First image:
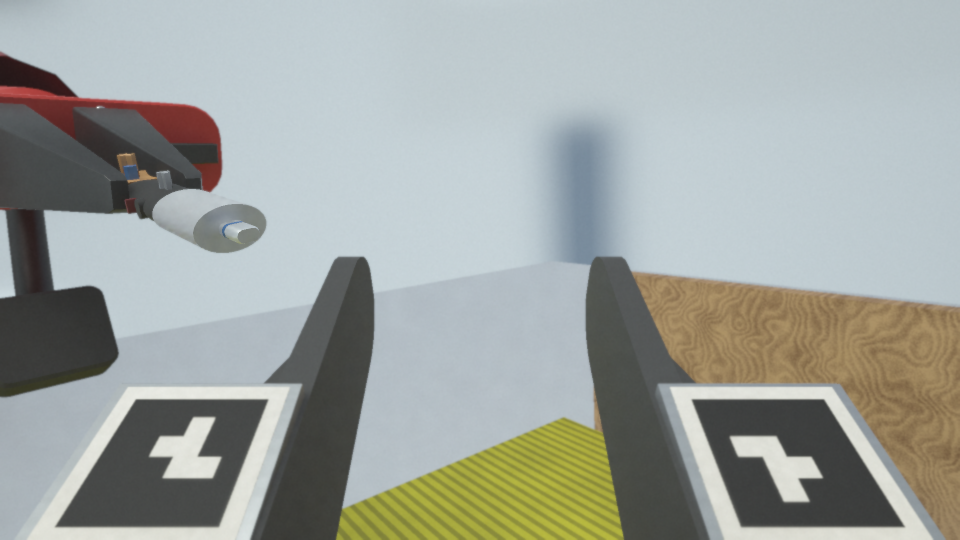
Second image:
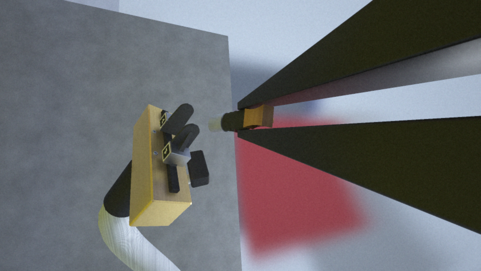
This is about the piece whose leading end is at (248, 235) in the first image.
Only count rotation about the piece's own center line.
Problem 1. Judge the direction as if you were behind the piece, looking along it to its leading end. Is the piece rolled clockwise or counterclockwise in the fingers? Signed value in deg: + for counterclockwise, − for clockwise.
-7

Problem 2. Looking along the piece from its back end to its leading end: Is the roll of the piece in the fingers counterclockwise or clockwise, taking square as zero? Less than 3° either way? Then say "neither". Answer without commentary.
clockwise

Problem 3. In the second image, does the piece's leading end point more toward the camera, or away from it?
away
